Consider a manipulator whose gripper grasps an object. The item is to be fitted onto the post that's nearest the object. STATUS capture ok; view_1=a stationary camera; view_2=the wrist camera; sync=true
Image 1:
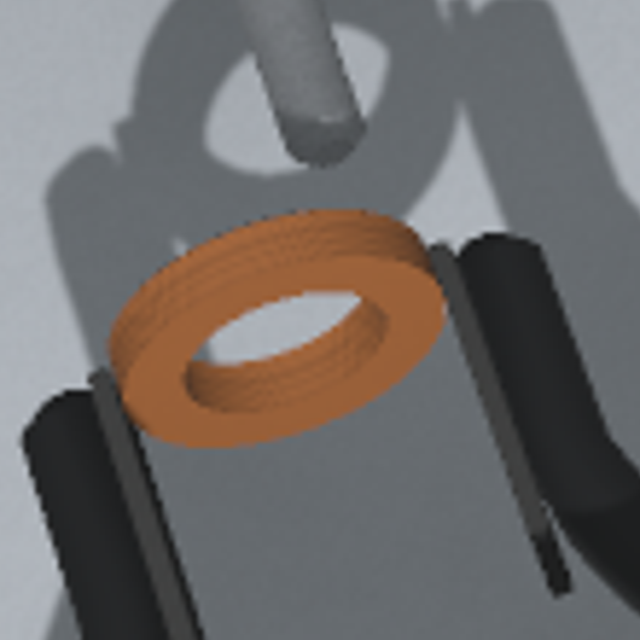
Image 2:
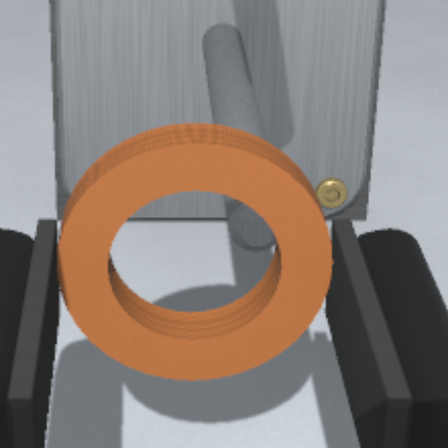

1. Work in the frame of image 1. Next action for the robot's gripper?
Shift the object 7.7 mm right and 6.9 mm away from the camera. Then slide it straight on.
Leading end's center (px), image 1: [268, 303]
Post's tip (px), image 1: [331, 153]
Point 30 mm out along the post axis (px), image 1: [452, 497]
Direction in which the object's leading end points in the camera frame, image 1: [-0.37, -0.76, 0.54]
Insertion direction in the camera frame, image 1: [-0.36, -0.76, 0.54]
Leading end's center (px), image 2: [192, 241]
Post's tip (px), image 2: [258, 232]
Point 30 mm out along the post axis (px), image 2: [294, 424]
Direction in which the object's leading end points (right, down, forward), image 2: [0.00, -0.40, 0.92]
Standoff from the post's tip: 14.0 mm
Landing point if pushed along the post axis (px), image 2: [186, 170]
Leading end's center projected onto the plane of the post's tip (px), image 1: [214, 143]
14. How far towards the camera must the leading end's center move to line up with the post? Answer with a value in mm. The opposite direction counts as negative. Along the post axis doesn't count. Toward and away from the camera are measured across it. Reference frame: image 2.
-8.2
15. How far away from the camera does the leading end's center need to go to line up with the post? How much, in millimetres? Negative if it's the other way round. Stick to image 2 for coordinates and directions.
8.2
